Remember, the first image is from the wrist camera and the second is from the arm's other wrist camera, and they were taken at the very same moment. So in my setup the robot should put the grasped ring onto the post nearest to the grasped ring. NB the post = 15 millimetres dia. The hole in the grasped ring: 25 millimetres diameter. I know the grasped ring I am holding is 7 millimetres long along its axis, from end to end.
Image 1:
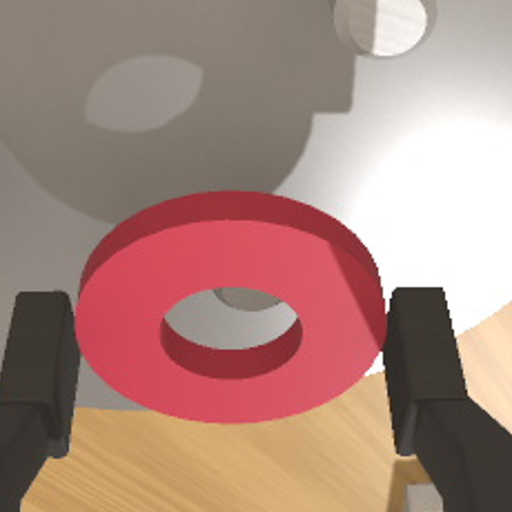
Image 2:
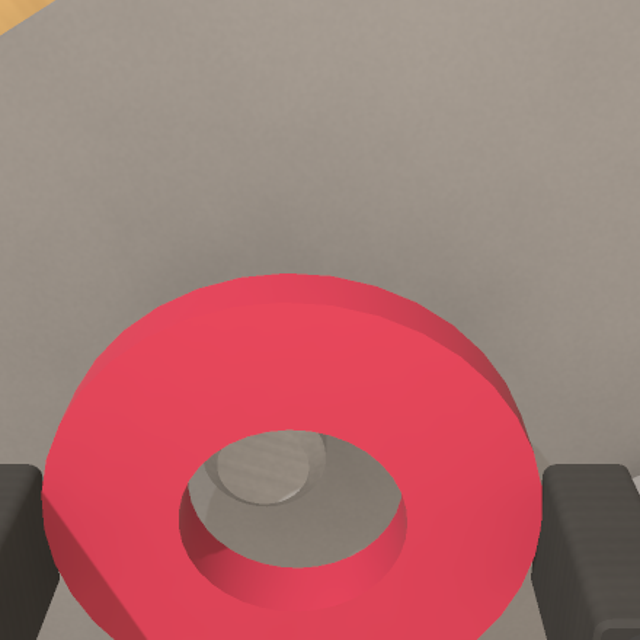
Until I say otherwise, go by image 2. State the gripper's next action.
Move the grasped ring 4.0 mm left. Then slide it straight on.
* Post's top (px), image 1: (252, 291)
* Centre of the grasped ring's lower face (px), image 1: (230, 305)
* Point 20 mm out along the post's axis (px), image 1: (255, 380)
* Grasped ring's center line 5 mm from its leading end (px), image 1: (230, 327)
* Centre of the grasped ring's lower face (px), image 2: (295, 485)
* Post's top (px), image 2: (263, 467)
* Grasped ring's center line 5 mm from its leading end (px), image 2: (293, 513)
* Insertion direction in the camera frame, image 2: [0.00, -0.43, 0.90]
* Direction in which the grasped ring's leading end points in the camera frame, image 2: [-0.01, -0.43, 0.90]
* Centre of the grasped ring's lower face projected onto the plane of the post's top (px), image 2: (296, 467)
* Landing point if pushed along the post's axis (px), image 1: (230, 291)
